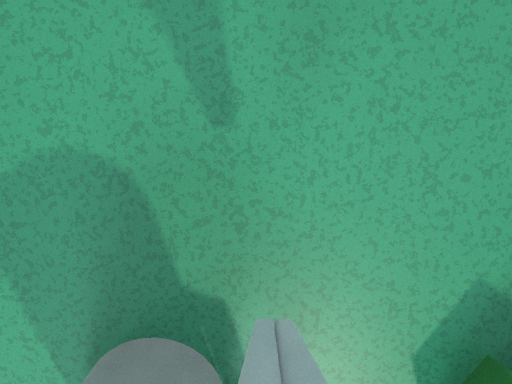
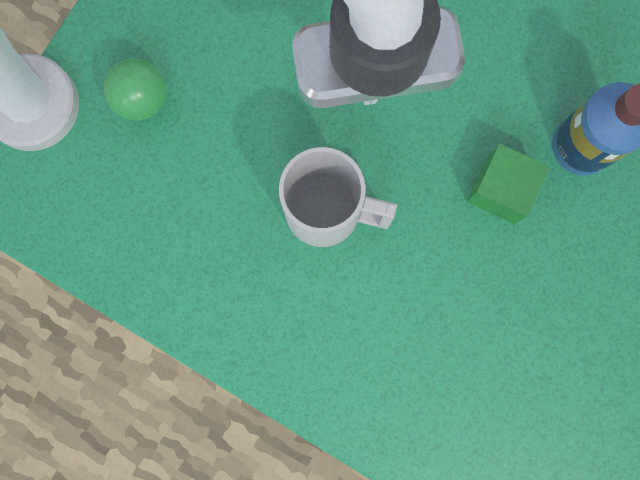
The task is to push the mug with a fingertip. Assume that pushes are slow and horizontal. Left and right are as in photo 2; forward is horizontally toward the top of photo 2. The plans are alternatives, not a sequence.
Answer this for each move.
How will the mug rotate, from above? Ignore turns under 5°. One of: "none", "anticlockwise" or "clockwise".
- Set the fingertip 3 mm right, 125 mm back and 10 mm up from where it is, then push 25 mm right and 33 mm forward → anticlockwise
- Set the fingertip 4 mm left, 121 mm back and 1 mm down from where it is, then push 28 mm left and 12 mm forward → clockwise
